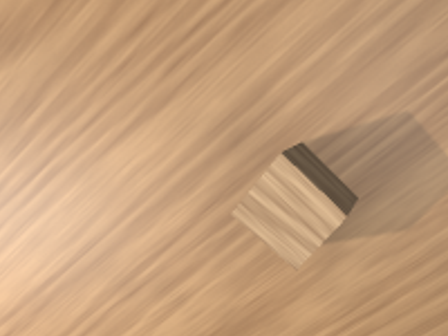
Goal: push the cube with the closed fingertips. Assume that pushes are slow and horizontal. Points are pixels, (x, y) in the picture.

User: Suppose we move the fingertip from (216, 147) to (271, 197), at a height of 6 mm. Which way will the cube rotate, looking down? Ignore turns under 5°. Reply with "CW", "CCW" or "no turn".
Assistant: CCW
